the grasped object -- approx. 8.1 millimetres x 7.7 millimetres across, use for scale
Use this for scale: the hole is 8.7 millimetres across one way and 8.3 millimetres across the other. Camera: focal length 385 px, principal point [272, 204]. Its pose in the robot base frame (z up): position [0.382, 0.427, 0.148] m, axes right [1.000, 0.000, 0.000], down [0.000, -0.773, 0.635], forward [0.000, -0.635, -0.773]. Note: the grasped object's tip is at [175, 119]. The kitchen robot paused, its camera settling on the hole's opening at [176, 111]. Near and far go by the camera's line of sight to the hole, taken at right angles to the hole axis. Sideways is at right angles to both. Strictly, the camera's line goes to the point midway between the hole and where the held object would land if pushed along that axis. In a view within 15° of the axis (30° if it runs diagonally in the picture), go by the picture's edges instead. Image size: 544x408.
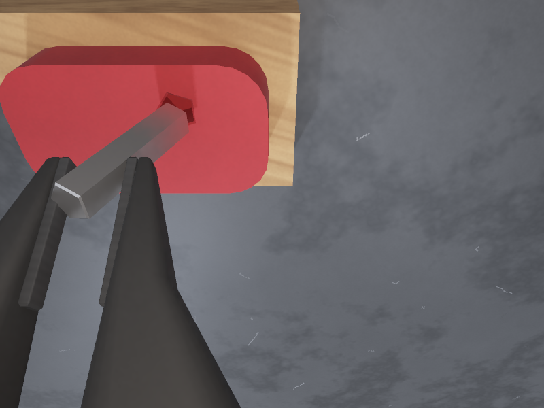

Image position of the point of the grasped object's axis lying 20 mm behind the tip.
[118, 163]
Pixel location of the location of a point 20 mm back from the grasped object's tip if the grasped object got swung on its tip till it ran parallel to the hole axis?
[155, 167]
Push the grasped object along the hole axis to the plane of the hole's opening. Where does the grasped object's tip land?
[177, 114]
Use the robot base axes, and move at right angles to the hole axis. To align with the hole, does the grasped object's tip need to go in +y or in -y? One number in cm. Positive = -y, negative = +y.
-0.06
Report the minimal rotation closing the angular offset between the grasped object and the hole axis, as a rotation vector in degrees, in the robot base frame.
[0, 22, 0]
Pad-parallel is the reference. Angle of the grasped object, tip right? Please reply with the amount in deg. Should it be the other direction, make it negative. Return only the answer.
22
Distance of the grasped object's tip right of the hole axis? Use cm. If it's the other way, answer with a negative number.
0.04
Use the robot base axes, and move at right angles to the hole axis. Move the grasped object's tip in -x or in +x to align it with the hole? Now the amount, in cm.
0.01 cm -x
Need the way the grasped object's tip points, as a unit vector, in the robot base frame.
[0.38, 0.01, -0.93]
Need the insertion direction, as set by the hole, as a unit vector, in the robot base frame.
[0.00, 0.00, -1.00]
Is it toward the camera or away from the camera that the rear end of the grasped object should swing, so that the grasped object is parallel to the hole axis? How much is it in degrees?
11° toward
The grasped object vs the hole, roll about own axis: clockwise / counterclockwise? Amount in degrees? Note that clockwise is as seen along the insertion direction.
0°
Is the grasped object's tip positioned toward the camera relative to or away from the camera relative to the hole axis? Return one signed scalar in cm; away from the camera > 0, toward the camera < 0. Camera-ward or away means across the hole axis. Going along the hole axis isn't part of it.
0.05
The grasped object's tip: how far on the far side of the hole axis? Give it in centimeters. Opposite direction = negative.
0.05
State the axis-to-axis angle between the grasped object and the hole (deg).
22
